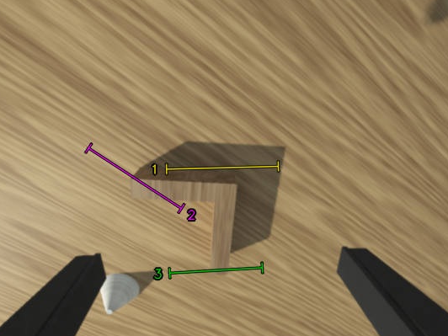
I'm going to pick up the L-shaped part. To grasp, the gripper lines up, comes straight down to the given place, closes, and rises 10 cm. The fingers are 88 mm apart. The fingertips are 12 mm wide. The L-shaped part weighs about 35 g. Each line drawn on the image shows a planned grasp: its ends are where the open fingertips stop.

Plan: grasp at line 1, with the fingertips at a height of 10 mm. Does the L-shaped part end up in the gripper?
No.
